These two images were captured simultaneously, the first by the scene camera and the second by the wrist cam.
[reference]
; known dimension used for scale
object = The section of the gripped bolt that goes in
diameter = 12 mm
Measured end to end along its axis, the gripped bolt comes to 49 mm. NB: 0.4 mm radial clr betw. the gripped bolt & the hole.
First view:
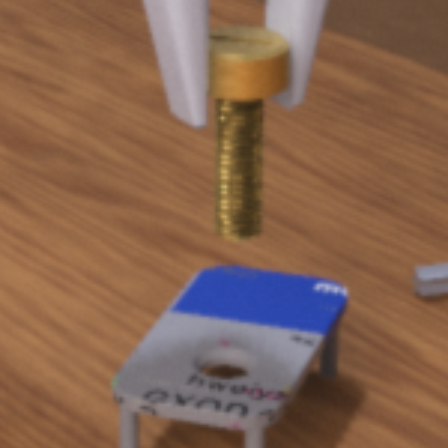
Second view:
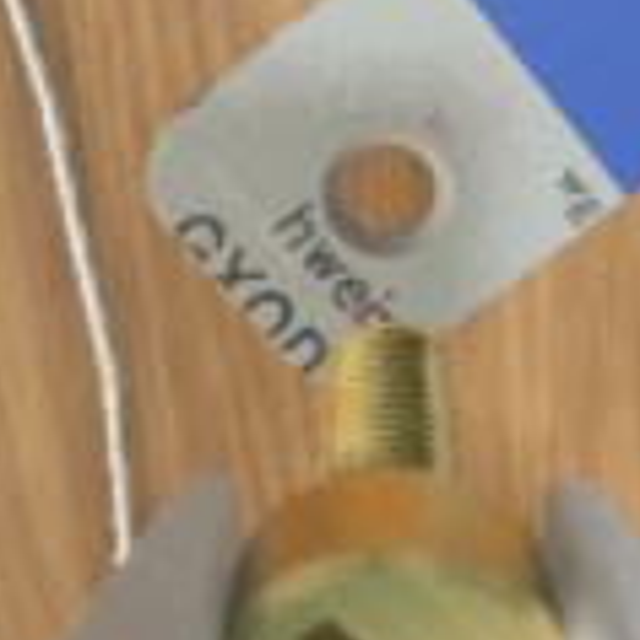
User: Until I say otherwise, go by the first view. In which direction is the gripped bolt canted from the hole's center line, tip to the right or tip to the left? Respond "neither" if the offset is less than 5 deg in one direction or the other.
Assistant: neither

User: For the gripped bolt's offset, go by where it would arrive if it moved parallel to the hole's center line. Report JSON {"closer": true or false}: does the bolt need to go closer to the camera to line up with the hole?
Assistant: {"closer": false}

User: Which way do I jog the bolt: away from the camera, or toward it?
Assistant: away

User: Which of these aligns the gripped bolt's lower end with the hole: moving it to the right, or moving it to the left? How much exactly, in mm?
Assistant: 2.9 mm left
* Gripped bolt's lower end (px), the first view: (238, 232)
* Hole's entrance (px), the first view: (225, 363)
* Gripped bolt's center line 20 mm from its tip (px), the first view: (239, 155)
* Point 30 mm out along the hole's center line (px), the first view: (226, 256)
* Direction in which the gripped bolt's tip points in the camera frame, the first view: [0.03, 0.89, 0.46]
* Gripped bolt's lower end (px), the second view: (386, 372)
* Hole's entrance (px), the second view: (387, 195)
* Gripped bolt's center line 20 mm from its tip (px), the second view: (389, 475)
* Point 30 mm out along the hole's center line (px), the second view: (390, 283)
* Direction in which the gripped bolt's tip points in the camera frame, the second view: [-0.01, -0.30, 0.95]
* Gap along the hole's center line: 38.8 mm
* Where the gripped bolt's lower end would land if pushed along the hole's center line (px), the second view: (383, 240)
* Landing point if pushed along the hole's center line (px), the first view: (236, 373)
